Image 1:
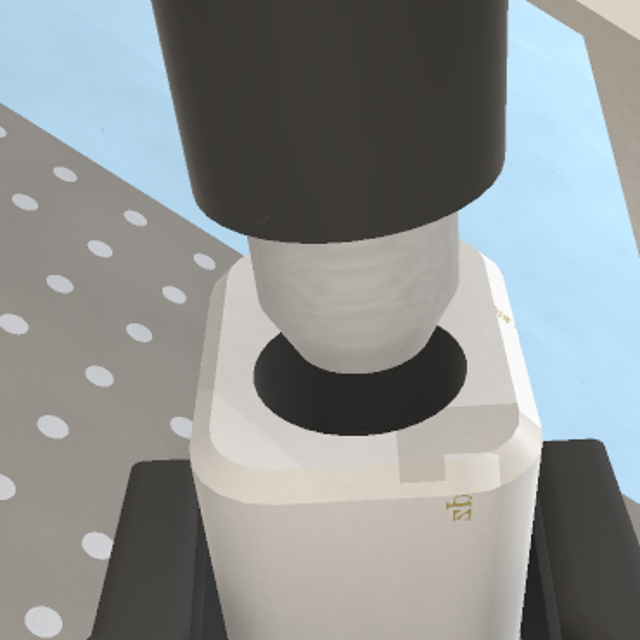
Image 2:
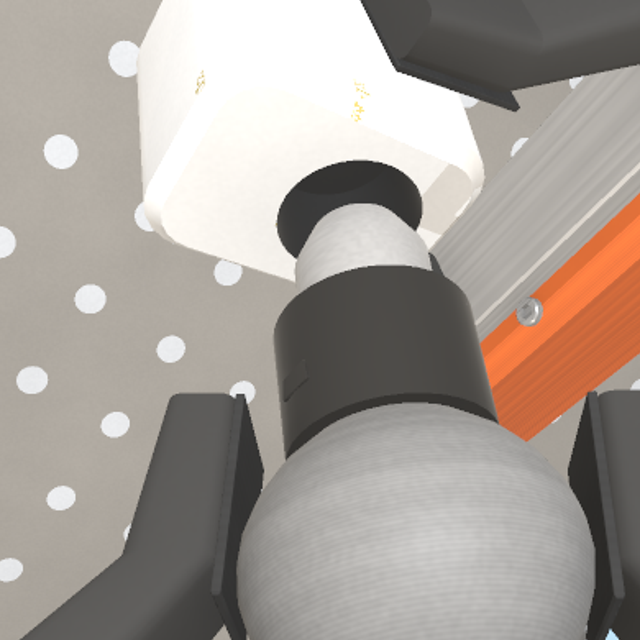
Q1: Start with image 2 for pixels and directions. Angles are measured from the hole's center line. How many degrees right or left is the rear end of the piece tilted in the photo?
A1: 2.0° left.
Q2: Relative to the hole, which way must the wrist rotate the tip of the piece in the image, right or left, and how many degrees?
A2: Left, 2.0 degrees
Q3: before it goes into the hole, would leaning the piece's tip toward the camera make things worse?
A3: yes
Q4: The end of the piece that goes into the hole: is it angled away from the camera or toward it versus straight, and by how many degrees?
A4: Toward the camera, 1.7°
